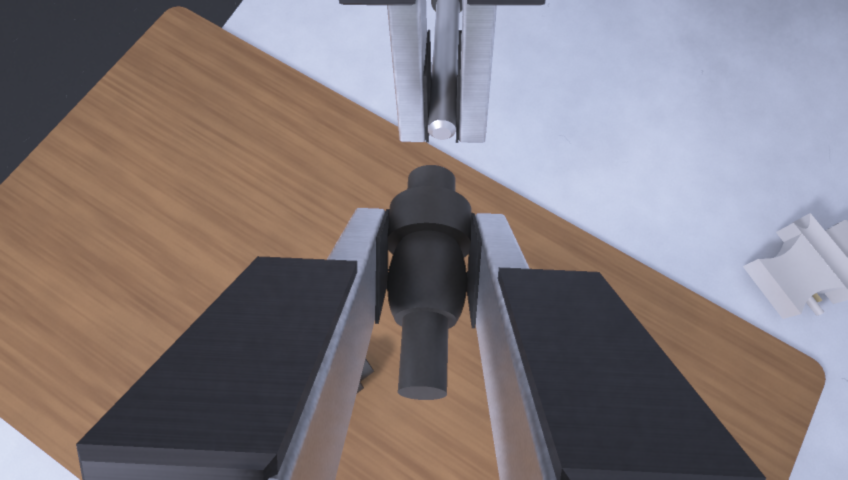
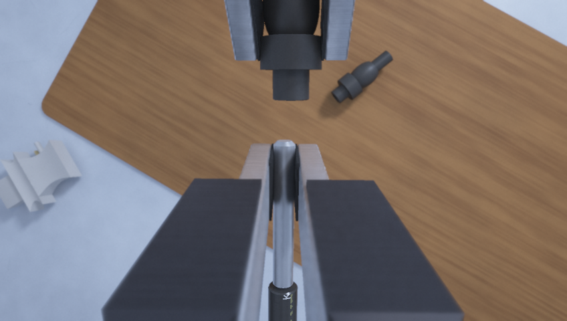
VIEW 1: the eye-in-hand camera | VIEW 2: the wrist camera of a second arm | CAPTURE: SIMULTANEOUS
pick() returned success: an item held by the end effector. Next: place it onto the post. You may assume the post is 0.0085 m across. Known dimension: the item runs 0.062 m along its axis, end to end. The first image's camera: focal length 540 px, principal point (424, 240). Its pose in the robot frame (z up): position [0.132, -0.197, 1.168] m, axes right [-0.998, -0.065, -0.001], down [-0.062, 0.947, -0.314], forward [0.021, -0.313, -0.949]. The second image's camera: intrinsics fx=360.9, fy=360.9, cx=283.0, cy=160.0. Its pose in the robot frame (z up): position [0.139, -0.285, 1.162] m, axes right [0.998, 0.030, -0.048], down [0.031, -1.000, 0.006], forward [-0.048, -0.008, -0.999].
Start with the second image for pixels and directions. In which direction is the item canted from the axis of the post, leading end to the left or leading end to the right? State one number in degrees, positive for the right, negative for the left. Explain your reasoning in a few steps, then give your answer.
Leading end at (290, 99)
30 mm back along its center line: (291, 15)
If it were straight, that would be at (292, 15)
The difference has a component of 0.9 px to the left
At about 2.76 px/mm, that's 0.9 / 2.76 = 0.3 mm
Its back end leans asin(0.3 / 30) = 1° that way, so its leading end points to the right
=> +1

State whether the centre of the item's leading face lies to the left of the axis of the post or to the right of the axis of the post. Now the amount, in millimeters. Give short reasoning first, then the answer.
Leading end at (290, 99), post at (284, 140)
Gap along the axis ≈ 15.5 mm
Pushed straight on, it lands at (290, 139)
Its miss has a component of 6.0 px to the right
Scale that way ≈ 2.58 px/mm
Offset = 6.0 / 2.58 = 2.3 mm
=> Right, 2.3 mm

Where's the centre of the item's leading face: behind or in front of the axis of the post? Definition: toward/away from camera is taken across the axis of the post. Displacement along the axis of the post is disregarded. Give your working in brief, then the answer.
The second image: leading end at (290, 99), post at (284, 140)
The first image: leading end at (431, 179), post at (441, 133)
Let g be the gap along the axis, d the offset away from the second image's camera, and s the offset to the right in the second image
s ≈ 2.3 mm
In the second image it looks 15.7 mm out along the axis: 0.99 g + 0.16 d = 15.7
In the first image it looks 13.1 mm out along the axis: 0.75 g + 0.66 d + 0.02 s = 13.1
Solving: g = 15.5 mm, d = 2.2 mm
=> Behind

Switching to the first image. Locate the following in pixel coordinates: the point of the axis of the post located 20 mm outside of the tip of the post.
(439, 187)

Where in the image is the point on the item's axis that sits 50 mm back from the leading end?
(424, 343)

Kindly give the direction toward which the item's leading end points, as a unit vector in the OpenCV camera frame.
[0.04, -0.85, 0.52]

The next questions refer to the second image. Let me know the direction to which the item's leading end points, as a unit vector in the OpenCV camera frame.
[0.00, 0.97, 0.23]

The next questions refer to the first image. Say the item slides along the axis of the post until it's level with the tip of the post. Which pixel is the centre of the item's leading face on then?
(434, 138)

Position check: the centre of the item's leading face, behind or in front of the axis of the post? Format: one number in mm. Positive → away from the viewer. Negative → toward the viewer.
+2.3

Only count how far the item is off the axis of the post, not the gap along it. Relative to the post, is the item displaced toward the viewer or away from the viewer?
Away from the viewer
